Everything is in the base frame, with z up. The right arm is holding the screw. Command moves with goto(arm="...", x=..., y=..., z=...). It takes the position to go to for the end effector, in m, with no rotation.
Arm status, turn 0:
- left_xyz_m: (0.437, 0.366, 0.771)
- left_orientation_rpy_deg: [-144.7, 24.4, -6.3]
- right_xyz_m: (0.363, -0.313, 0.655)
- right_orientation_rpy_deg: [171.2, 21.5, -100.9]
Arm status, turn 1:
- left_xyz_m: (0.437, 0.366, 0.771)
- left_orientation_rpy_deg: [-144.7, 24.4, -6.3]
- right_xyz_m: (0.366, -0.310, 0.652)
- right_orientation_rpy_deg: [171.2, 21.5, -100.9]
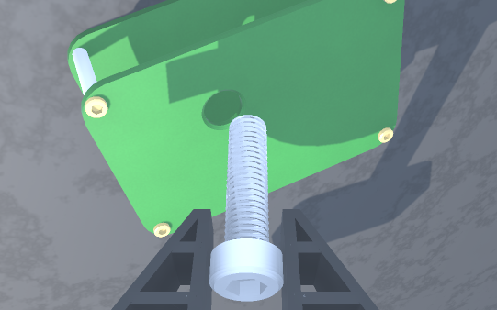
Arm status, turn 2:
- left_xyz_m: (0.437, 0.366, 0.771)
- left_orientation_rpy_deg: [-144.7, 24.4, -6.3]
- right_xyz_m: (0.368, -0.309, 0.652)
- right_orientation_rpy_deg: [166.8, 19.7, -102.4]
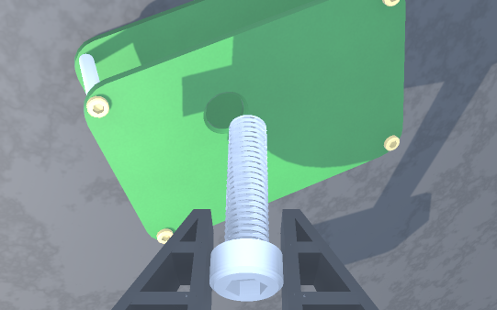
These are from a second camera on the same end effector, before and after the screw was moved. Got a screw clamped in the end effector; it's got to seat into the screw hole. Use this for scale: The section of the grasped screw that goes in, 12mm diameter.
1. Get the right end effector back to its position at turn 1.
goto(arm="right", x=0.366, y=-0.310, z=0.652)
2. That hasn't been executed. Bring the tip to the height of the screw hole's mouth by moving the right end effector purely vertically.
goto(arm="right", x=0.368, y=-0.309, z=0.636)
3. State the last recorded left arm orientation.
[-144.7, 24.4, -6.3]
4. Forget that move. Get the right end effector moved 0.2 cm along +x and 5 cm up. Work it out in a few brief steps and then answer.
Now at (0.368, -0.309, 0.652)
Move by (0.002, 0.000, 0.050)
x: 0.368 + 0.002 = 0.370
y: -0.309 + 0.000 = -0.309
z: 0.652 + 0.050 = 0.702
Answer: goto(arm="right", x=0.370, y=-0.309, z=0.702)
